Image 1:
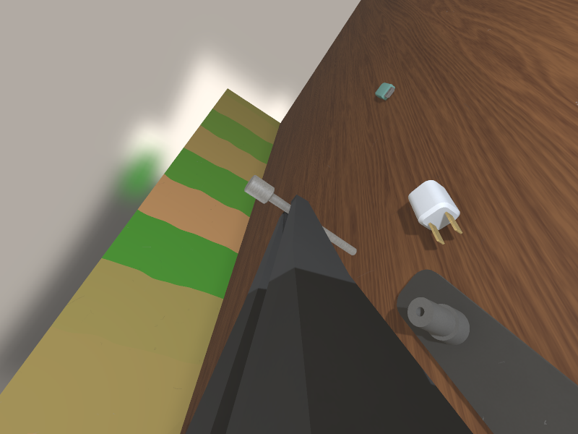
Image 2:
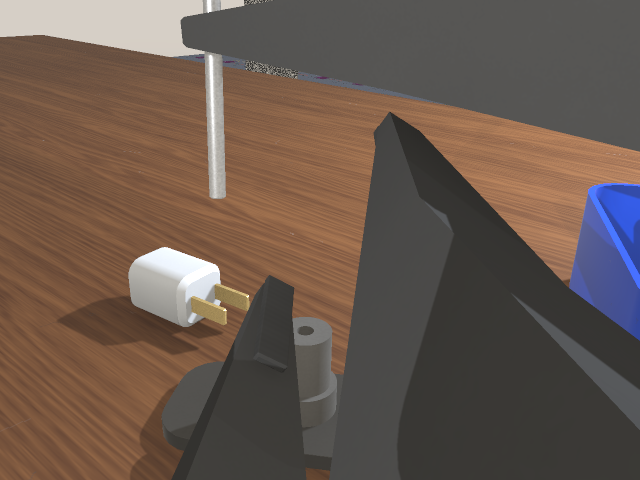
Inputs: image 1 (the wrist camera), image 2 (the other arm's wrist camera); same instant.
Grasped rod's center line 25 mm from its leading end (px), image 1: (321, 230)
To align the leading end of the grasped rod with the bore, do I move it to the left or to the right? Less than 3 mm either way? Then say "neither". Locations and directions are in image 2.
Right
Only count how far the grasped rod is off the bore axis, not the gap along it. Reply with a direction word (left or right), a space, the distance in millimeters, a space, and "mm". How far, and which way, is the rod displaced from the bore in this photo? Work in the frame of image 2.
left 24.2 mm
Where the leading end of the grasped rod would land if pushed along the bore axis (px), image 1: (398, 275)
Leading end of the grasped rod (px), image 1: (354, 252)
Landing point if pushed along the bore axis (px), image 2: (222, 312)
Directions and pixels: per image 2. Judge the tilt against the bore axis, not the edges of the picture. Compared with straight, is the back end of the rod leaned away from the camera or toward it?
Away from the camera
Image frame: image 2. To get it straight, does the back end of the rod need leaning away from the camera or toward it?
Toward the camera
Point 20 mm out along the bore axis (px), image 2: (306, 268)
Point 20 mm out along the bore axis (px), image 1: (393, 299)
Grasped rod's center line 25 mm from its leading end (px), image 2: (214, 106)
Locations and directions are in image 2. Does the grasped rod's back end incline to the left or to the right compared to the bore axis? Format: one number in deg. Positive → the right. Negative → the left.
0.4
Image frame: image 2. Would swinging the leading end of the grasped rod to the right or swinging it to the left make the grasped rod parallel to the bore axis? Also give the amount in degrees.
0.4° right
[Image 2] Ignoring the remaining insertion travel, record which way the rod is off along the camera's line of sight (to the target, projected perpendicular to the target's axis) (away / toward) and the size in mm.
Away, 12.1 mm
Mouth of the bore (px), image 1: (420, 311)
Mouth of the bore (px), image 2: (305, 330)
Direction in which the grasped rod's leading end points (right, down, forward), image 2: [-0.03, 0.95, 0.31]
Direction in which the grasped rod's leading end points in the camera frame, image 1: [0.79, 0.52, 0.34]
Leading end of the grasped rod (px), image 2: (217, 197)
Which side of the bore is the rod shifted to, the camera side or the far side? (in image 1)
The far side, 23.5 mm.
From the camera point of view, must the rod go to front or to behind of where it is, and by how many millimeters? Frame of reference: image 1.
To front, 23.5 mm
